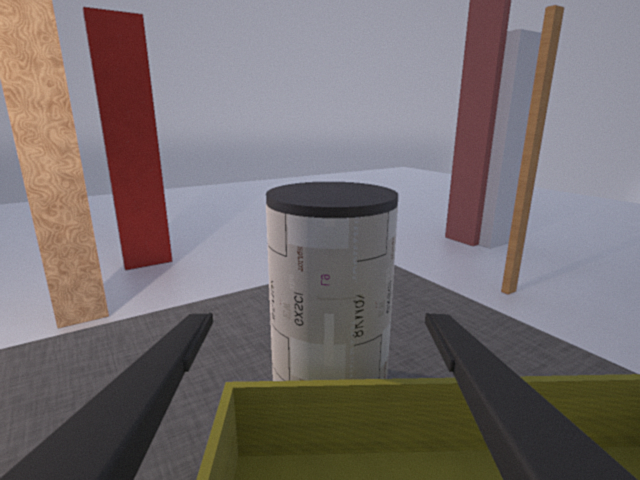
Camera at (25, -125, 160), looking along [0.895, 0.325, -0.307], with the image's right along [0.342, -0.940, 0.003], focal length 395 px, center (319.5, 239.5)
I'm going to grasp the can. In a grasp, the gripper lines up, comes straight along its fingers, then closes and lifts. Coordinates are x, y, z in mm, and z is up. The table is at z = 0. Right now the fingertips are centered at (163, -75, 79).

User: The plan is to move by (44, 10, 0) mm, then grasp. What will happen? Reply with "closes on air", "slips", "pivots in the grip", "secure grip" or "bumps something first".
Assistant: secure grip

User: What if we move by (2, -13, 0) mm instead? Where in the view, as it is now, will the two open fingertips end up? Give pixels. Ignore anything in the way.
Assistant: (241, 320) and (457, 321)

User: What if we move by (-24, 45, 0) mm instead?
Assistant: (80, 325) and (301, 326)

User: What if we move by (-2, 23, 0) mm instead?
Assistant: (164, 310) and (369, 310)

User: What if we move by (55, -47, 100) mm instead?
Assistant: (363, 65) and (571, 66)
